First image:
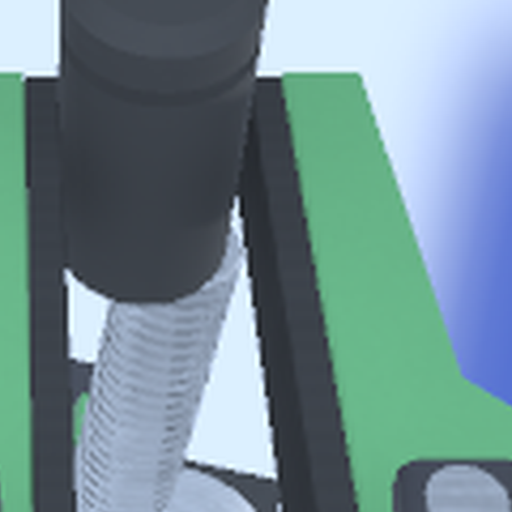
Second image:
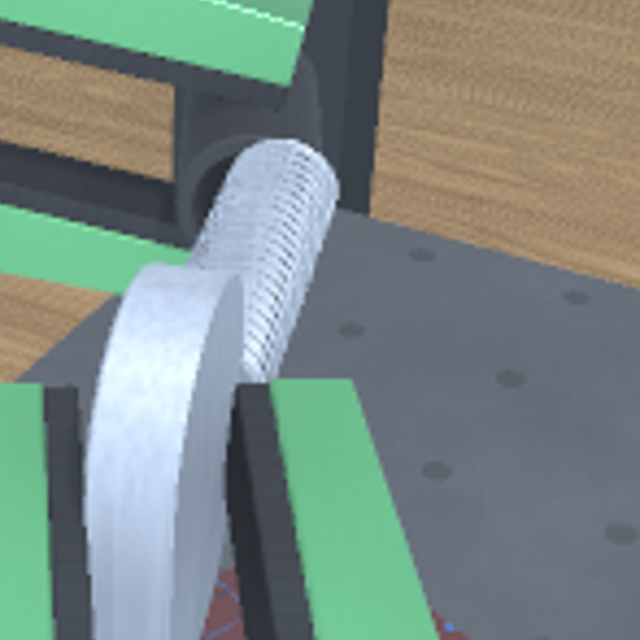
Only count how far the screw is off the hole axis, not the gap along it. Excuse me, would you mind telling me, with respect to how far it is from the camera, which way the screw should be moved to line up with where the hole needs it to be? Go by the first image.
Nearer the camera

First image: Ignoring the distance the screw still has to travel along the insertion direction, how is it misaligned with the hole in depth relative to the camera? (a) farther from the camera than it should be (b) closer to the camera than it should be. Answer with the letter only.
a

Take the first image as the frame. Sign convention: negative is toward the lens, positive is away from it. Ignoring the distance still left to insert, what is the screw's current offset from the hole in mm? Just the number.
3

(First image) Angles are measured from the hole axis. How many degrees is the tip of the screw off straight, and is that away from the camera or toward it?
11°, away from the camera

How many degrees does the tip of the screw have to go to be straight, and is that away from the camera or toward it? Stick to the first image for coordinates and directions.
11°, toward the camera

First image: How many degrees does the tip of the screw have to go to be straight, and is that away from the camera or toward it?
11°, toward the camera

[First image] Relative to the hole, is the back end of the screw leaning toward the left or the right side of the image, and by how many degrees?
Toward the left side, 5 degrees

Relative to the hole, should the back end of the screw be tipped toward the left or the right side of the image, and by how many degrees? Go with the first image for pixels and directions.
Toward the right side, 5 degrees

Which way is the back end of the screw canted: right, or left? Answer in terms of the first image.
It's canted left.

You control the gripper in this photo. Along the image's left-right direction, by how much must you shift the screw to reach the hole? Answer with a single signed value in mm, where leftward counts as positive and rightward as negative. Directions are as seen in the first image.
+3 mm
